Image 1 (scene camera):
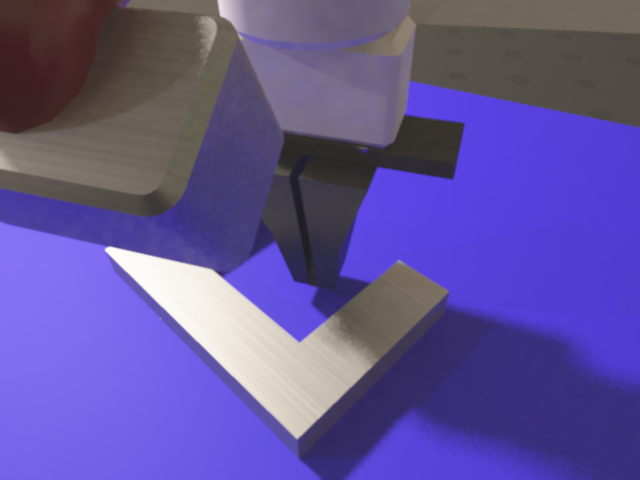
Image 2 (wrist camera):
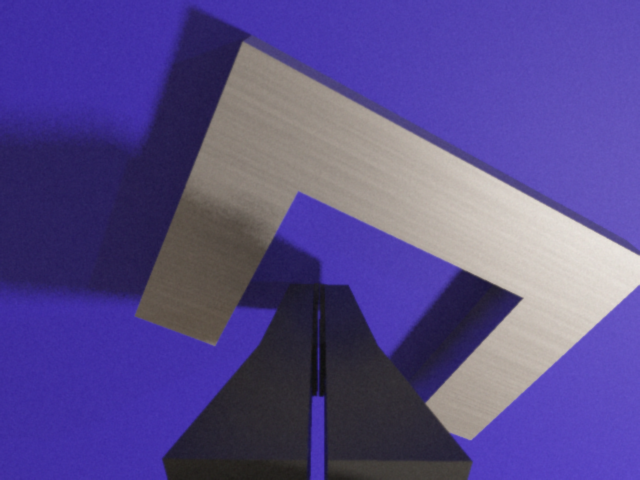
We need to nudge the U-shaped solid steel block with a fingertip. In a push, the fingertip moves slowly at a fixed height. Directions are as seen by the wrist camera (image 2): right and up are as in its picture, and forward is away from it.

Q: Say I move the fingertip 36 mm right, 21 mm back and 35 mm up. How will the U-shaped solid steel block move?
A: It slides, and turns clockwise by about 10° (seen from above).
